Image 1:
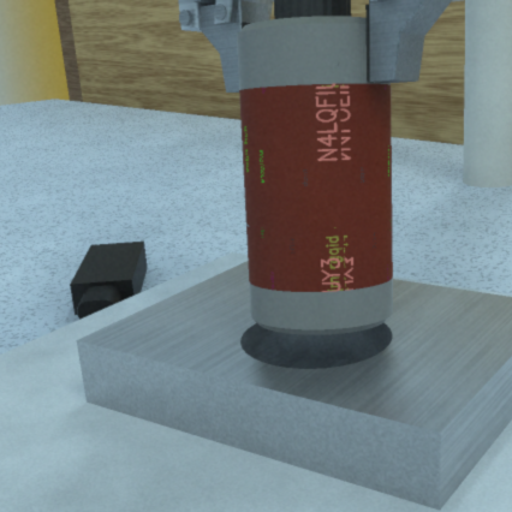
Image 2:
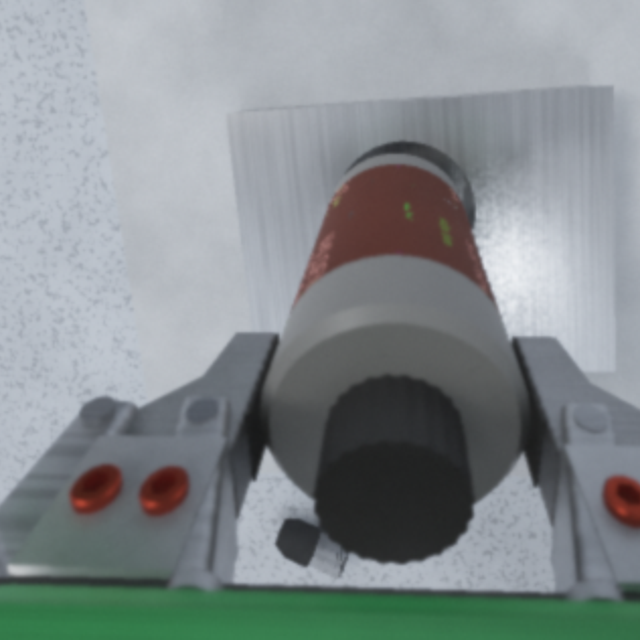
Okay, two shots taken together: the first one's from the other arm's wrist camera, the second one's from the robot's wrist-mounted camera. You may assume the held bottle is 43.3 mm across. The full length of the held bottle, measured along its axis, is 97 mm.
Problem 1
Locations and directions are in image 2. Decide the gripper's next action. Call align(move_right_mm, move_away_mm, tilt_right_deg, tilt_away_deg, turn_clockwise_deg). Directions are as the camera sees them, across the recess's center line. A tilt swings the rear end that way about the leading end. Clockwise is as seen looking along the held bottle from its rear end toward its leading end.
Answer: align(2.3, -0.7, -6, -6, 0)
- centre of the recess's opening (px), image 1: [316, 336]
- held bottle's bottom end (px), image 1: [322, 318]
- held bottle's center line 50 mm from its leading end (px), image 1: [316, 152]
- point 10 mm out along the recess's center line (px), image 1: [314, 306]
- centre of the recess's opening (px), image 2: [404, 210]
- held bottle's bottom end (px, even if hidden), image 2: [395, 216]
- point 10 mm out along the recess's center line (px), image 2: [402, 219]
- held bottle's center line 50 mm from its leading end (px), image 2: [395, 304]
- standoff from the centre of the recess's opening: 6.3 mm
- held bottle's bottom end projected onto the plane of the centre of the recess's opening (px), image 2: [397, 211]
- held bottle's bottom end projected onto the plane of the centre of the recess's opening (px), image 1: [322, 337]
